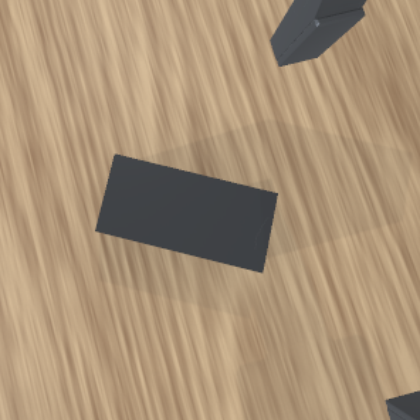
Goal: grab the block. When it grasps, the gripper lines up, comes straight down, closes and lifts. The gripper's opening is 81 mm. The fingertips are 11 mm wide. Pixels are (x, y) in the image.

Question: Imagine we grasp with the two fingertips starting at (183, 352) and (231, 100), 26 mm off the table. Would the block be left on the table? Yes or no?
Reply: No
